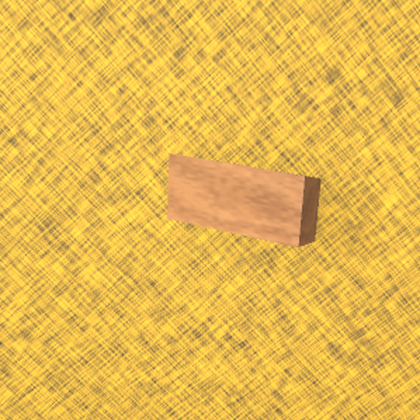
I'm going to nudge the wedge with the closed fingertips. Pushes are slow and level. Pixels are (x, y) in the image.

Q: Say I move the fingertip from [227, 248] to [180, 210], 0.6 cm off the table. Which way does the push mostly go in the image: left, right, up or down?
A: left

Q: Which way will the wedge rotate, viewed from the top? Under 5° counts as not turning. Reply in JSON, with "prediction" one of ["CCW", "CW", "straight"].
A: {"prediction": "CW"}
